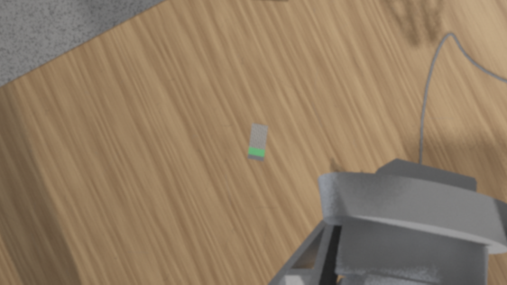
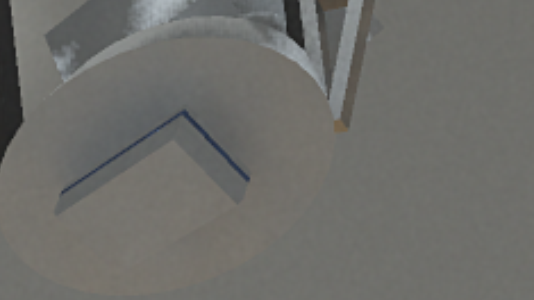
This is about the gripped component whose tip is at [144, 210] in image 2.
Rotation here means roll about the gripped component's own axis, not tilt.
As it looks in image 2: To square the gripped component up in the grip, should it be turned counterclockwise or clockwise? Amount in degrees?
clockwise, 26°
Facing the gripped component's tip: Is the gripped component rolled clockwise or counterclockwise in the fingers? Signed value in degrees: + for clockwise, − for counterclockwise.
-26
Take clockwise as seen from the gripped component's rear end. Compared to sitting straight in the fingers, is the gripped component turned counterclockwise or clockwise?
clockwise
